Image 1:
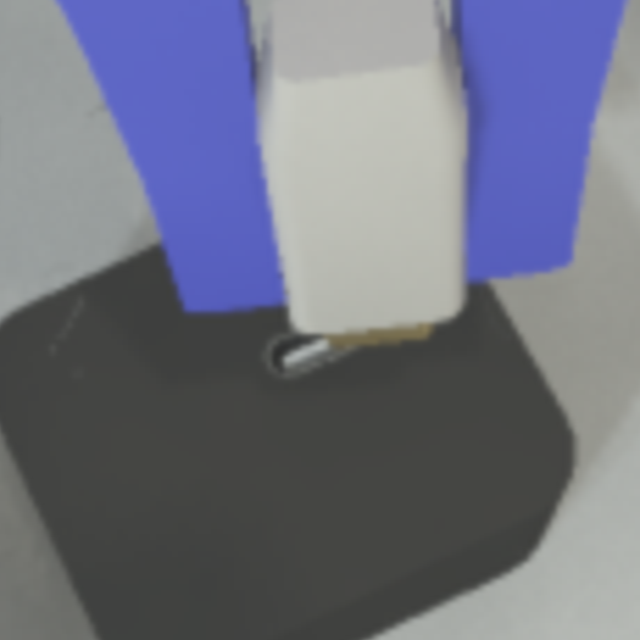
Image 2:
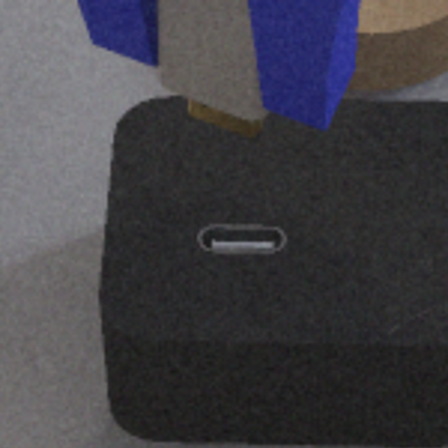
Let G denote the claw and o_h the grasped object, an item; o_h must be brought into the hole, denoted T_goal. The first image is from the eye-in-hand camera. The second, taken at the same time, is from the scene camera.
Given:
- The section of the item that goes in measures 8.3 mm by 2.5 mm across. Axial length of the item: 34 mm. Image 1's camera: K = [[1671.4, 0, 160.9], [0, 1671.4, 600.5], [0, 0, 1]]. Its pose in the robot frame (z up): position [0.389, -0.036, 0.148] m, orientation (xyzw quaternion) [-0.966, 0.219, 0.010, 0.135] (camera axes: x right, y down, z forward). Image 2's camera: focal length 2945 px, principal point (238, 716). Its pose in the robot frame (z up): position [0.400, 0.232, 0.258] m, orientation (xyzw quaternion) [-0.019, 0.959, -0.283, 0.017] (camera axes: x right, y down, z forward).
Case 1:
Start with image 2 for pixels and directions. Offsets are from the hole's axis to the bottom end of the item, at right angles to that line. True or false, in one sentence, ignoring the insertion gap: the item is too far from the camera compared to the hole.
True, it is too far from the camera.

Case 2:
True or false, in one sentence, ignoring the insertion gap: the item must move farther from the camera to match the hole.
False, it must not move farther from the camera.

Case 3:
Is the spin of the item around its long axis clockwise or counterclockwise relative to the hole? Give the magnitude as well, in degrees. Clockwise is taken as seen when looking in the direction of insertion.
22° clockwise

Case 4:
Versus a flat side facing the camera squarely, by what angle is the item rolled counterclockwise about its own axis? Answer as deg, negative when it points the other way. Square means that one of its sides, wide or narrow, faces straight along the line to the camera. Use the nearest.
-25

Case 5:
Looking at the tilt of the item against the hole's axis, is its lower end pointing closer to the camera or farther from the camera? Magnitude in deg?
8° farther

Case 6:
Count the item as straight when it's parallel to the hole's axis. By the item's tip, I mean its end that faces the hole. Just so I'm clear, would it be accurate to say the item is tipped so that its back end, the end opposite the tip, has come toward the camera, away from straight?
Yes
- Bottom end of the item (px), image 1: (378, 330)
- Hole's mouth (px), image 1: (319, 341)
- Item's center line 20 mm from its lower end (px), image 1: (365, 173)
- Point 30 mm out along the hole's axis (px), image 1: (324, 158)
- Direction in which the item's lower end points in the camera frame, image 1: [0.16, 0.36, 0.92]
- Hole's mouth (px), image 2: (241, 239)
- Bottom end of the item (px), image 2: (224, 119)
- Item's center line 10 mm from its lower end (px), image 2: (224, 60)
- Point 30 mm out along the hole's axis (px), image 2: (235, 35)
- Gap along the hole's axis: 12.2 mm
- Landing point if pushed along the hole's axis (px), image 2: (227, 198)
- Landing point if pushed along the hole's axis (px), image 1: (371, 391)
